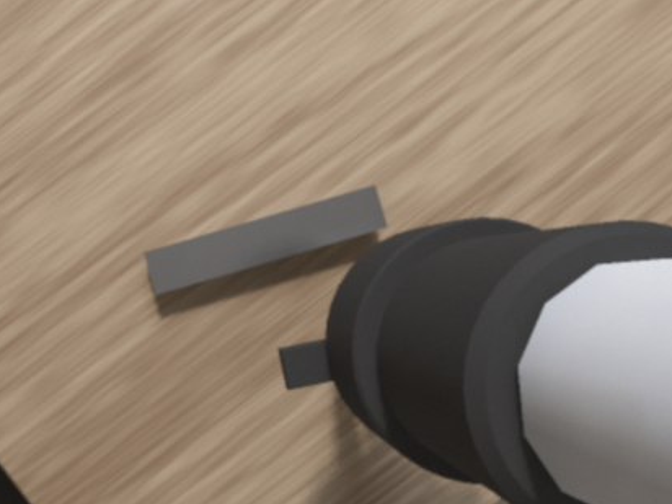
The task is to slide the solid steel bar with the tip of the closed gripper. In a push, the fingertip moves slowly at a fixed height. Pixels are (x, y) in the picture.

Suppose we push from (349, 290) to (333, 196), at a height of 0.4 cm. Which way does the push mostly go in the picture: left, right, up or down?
up

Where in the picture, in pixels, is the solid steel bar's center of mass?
(263, 240)

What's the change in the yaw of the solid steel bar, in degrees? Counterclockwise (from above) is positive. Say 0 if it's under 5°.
23
